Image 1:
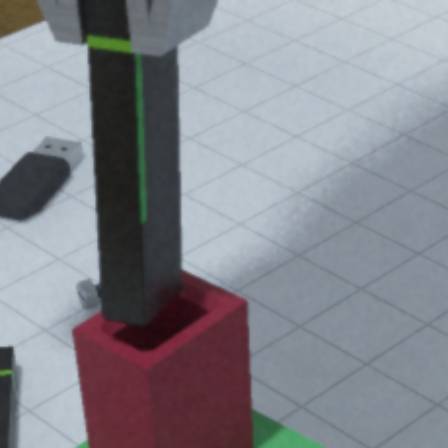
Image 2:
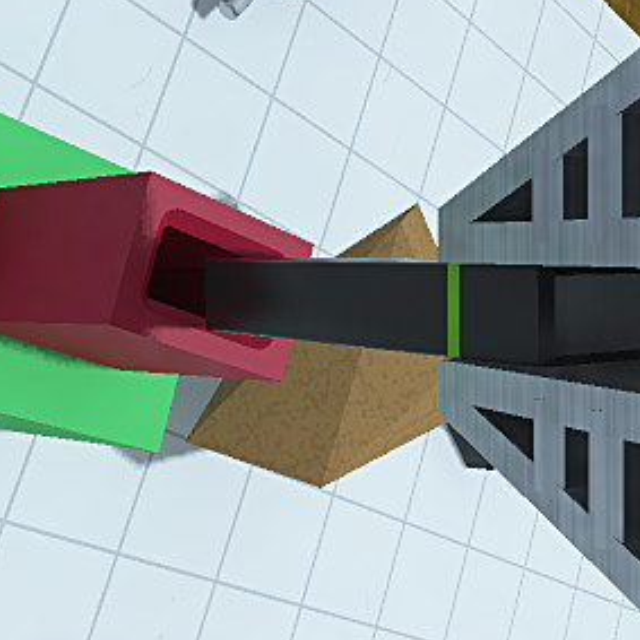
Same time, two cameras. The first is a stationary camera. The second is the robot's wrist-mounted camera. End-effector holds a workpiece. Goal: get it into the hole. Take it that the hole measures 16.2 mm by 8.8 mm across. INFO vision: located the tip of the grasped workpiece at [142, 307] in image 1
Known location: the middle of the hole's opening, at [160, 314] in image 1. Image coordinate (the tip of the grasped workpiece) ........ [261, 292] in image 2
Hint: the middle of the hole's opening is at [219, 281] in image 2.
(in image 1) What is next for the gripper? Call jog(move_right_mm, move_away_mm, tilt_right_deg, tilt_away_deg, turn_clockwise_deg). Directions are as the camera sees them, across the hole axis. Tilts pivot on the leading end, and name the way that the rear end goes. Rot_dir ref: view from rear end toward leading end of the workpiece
jog(2.9, 2.4, -3, -9, 19)
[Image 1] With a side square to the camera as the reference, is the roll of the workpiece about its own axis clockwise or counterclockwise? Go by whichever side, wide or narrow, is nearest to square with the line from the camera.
Clockwise
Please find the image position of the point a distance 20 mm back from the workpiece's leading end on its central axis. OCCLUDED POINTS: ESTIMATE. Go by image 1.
[139, 195]
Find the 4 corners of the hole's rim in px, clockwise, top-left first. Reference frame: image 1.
[109, 326], [173, 284], [210, 302], [146, 345]
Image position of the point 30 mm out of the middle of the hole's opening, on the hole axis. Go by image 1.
[146, 159]
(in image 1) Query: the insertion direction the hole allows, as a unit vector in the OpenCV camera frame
[0.02, 0.73, 0.68]
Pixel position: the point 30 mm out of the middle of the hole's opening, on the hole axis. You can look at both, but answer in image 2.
[401, 279]
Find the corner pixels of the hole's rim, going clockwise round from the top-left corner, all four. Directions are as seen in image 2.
[174, 223], [279, 267], [262, 335], [154, 296]
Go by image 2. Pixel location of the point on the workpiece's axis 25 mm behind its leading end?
[383, 299]
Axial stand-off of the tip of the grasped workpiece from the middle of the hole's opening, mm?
3.4 mm
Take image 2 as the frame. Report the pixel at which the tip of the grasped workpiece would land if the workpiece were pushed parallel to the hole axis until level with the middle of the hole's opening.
[243, 292]
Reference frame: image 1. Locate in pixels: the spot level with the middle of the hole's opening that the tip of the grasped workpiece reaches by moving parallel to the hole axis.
[144, 324]
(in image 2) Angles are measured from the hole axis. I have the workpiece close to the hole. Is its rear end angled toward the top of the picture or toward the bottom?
Bottom
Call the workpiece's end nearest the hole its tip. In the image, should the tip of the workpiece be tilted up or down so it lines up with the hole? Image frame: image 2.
down
